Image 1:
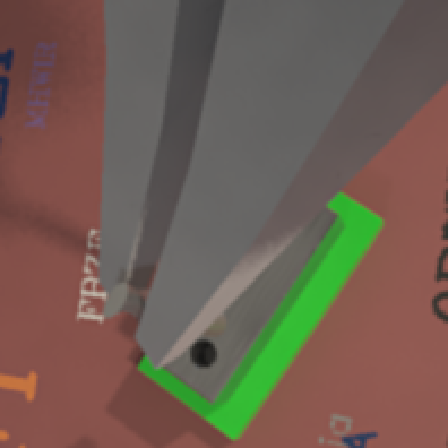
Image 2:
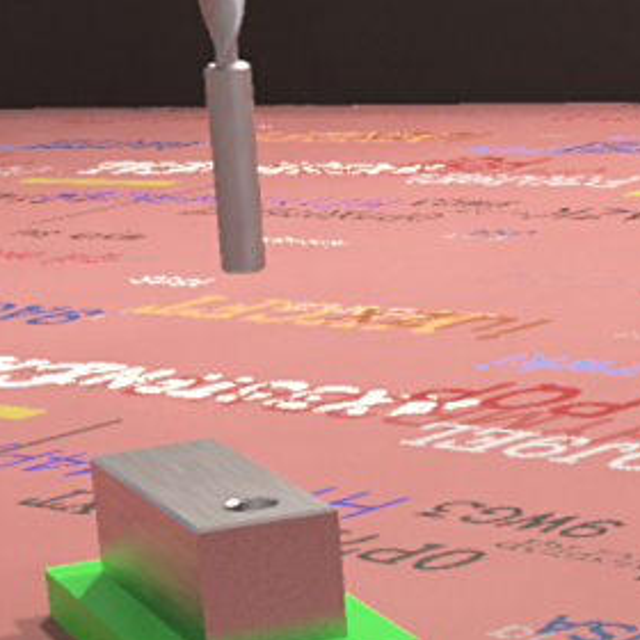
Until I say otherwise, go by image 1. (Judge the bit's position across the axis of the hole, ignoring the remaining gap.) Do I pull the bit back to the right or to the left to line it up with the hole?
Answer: left
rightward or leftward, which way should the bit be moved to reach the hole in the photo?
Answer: leftward
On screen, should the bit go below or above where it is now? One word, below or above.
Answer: below
